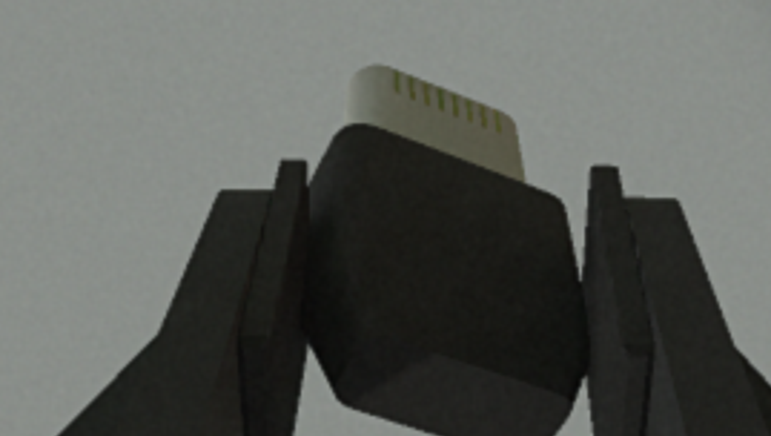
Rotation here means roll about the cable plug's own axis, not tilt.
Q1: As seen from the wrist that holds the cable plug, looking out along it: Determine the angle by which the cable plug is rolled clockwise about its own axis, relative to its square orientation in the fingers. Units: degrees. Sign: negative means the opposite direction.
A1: 26
